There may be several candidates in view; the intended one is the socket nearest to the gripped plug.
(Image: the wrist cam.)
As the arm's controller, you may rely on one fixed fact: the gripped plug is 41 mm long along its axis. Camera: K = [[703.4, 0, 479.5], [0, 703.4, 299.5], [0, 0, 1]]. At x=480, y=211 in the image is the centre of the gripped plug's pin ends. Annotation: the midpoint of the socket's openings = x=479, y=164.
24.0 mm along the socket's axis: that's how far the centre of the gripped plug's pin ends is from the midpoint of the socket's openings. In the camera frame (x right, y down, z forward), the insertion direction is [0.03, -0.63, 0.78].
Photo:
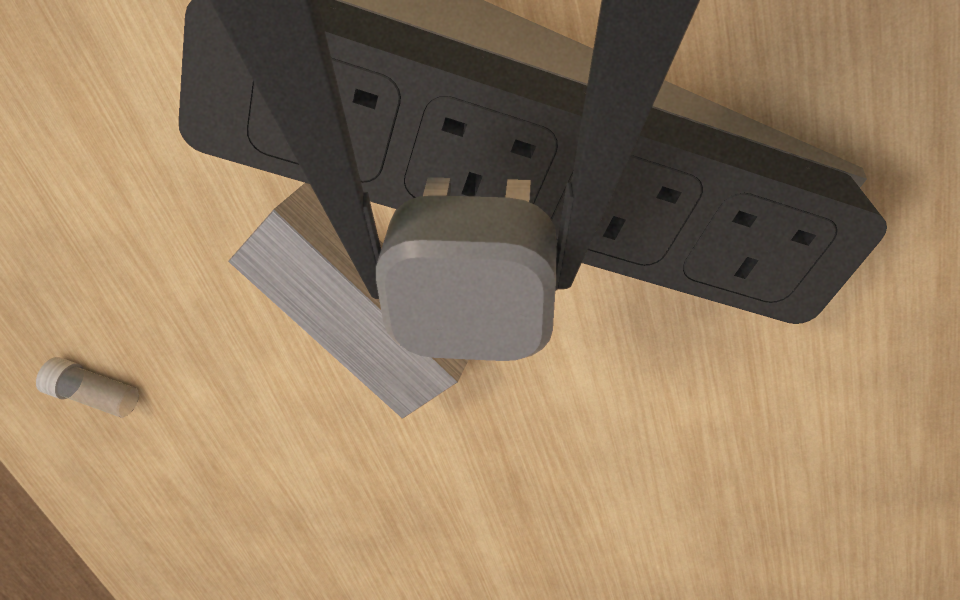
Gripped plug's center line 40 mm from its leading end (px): x=465, y=308
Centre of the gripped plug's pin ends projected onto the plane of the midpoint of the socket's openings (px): x=482, y=171
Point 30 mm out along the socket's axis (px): x=476, y=216

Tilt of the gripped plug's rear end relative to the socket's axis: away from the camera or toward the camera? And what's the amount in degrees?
Away, 4°

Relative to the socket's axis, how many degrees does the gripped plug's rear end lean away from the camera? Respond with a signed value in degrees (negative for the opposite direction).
+4

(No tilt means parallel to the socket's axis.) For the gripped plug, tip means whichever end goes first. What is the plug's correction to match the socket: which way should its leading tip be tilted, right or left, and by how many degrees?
Left, 3 degrees
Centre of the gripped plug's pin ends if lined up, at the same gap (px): x=477, y=205

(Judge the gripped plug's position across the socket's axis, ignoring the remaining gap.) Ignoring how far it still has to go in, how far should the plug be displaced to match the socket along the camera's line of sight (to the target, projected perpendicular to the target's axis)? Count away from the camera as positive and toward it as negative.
-2 mm

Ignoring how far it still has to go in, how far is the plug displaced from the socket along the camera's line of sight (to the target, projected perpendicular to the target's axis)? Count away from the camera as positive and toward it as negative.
+2 mm

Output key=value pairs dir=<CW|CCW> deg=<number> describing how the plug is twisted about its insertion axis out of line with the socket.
dir=CCW deg=20

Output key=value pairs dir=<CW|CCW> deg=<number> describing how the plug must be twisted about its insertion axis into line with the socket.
dir=CW deg=20
